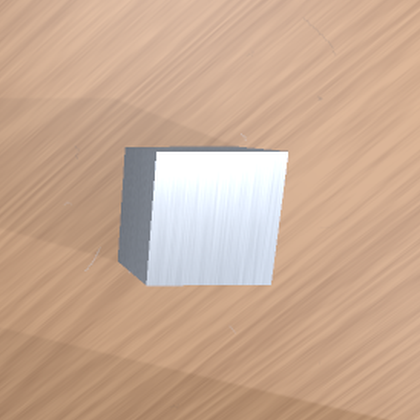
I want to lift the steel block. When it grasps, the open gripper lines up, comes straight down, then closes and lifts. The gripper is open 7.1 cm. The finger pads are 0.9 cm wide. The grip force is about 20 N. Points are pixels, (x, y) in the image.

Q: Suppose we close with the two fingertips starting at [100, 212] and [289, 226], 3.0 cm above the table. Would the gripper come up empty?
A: No.
